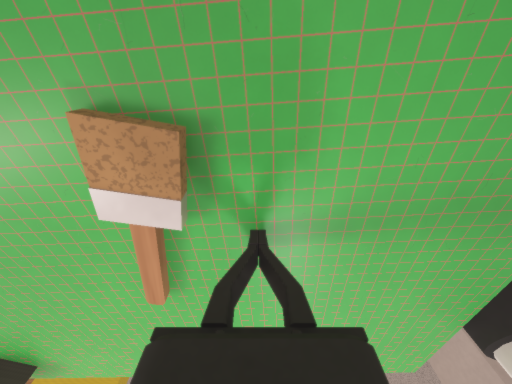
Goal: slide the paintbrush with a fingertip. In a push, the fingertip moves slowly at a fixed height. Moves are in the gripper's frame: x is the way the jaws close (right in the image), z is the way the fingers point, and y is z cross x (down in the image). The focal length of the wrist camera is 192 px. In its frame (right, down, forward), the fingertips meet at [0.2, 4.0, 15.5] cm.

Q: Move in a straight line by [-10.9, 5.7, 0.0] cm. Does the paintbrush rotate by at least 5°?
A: Yes
